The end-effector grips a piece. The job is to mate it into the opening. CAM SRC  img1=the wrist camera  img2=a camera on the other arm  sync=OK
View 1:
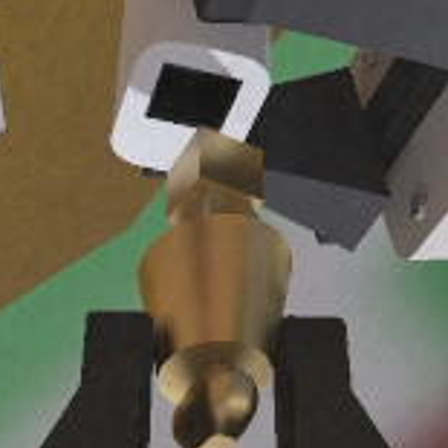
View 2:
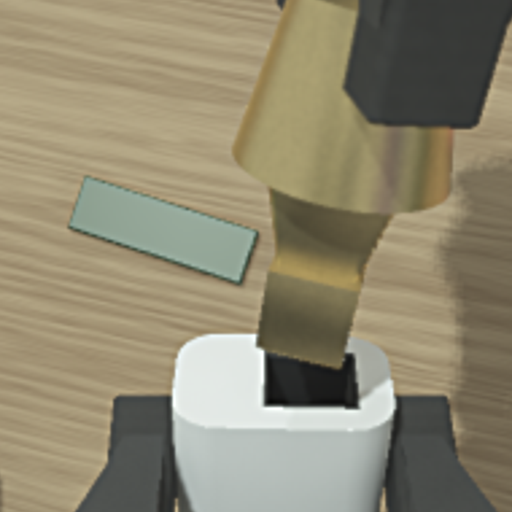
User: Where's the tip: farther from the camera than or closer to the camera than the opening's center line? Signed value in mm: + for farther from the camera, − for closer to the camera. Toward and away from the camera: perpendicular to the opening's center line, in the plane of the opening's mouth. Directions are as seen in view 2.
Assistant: -4.6

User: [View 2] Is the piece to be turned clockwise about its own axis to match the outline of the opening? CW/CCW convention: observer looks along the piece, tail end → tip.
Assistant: No

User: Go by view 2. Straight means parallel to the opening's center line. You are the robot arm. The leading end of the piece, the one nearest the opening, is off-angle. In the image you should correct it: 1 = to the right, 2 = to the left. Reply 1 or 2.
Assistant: 1

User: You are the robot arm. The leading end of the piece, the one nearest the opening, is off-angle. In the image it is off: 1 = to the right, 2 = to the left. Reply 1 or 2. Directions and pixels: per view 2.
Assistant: 2

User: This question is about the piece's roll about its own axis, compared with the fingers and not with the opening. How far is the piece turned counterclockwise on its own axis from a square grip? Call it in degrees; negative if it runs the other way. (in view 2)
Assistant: -26

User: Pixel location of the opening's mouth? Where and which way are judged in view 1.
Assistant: (192, 99)

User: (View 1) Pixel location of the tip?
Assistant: (214, 159)

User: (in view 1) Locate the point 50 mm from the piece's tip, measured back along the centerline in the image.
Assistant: (214, 414)

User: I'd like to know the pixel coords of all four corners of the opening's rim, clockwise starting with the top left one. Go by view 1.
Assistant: (166, 65), (239, 82), (216, 130), (148, 115)

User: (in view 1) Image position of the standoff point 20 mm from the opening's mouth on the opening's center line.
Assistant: (187, 195)

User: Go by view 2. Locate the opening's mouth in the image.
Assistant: (310, 378)

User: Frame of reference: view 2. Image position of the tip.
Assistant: (305, 336)

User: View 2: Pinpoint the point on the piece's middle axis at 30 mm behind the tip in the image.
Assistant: (350, 120)

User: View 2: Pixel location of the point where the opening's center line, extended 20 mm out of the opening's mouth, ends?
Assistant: (318, 257)

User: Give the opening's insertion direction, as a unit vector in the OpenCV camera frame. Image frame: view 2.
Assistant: [-0.01, 0.76, 0.64]

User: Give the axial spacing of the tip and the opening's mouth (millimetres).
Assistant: 10.5 mm

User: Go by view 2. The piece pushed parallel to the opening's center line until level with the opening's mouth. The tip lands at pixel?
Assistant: (301, 397)

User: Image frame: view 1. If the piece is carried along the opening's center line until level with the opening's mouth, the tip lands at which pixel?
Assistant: (216, 110)

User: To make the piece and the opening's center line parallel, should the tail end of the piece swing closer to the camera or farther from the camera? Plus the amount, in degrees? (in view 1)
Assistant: Farther, 7°
